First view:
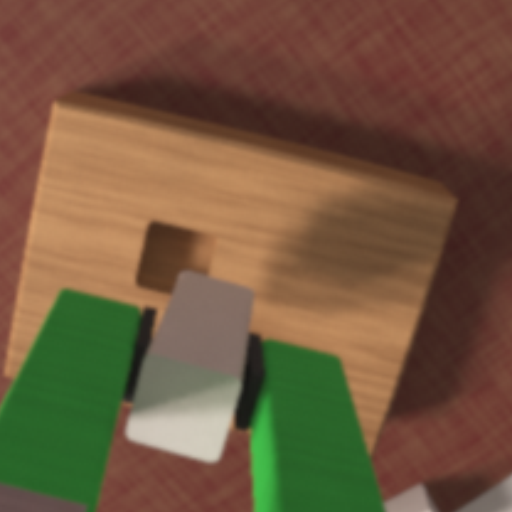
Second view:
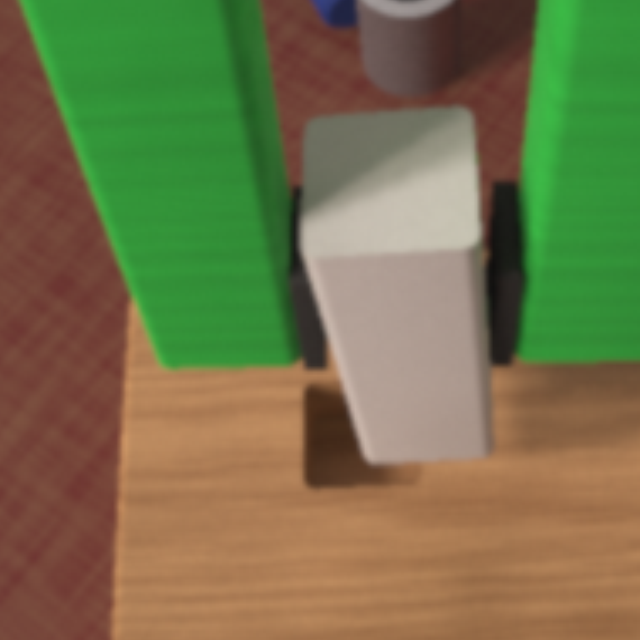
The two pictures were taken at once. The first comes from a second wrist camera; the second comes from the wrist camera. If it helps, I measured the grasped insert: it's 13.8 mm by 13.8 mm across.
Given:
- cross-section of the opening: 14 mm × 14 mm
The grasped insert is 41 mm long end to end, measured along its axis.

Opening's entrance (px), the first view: (175, 261)
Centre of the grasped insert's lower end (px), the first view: (209, 314)
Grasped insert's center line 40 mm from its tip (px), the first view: (183, 405)
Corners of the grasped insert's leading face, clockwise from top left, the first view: (181, 268), (256, 289), (236, 358), (163, 338)
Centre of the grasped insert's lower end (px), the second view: (428, 401)
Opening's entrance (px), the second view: (361, 432)
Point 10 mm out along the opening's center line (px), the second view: (355, 396)
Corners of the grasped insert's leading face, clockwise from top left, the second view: (364, 348), (489, 341), (495, 457), (364, 464)
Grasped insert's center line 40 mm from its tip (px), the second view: (390, 187)
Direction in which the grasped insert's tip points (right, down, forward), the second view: [0.11, 0.40, 0.91]
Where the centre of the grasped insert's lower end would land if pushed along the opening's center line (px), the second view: (430, 457)
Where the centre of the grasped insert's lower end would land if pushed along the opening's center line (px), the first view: (212, 288)
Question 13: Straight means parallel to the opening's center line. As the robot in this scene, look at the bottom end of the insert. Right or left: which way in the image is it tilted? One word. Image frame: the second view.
right
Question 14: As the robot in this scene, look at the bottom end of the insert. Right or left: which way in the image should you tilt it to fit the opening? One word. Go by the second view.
left
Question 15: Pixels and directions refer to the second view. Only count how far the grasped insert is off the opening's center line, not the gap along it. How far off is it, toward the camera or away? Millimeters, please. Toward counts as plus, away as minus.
+4.1 mm
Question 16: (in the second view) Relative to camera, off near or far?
Near
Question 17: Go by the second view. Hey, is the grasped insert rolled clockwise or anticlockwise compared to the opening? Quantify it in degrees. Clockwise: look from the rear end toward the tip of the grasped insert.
Clockwise, 1°
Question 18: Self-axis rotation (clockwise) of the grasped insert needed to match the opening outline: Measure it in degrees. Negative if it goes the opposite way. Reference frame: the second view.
-1
